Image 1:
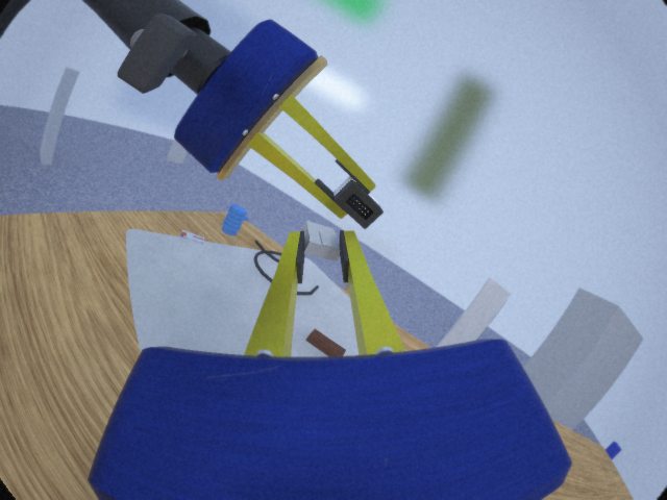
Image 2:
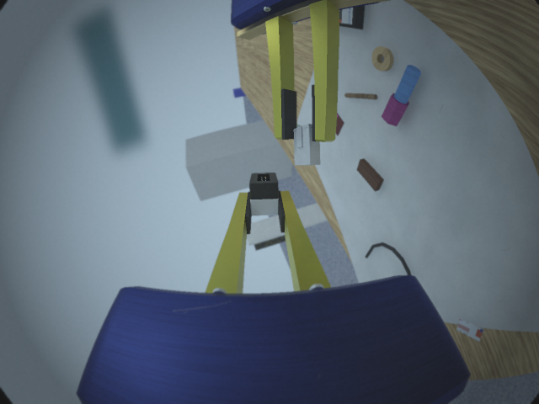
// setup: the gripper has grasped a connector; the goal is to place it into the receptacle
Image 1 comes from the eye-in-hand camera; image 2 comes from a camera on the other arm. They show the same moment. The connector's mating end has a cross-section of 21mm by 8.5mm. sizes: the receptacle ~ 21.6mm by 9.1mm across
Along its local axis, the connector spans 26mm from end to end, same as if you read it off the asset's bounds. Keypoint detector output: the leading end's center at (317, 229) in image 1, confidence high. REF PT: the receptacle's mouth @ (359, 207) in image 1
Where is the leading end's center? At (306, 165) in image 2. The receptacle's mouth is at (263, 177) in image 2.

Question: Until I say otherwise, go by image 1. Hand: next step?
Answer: Swing the connector's back end 6° to the left and 9° toward the viewer, pivoting on its leading end. Roll it 19° clockwise, as seen from its back end. Move the connector 32.0 mm to the right and 6.3 mm toward the viewer. Then guide it straight in.
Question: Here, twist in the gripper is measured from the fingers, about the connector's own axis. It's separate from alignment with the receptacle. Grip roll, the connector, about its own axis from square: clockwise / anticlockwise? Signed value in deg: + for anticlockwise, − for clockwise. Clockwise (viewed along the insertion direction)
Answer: -25
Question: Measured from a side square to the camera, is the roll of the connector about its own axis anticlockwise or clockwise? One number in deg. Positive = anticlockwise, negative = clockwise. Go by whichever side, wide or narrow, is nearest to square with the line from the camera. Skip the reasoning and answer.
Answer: -35
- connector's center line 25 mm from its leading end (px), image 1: (323, 250)
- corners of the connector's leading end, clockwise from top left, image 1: (306, 220), (334, 228), (328, 238), (301, 230)
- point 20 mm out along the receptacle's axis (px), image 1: (364, 217)
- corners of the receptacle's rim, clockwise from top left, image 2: (257, 174), (269, 173), (270, 180), (257, 181)
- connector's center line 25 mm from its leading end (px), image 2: (305, 128)
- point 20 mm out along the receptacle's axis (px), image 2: (262, 150)
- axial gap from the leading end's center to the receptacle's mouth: 11.0 mm
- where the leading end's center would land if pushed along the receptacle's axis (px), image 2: (306, 180)
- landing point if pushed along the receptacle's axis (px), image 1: (318, 223)
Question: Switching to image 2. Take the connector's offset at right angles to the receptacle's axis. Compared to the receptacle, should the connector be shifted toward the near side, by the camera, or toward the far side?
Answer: Toward the far side, 10.5 mm.
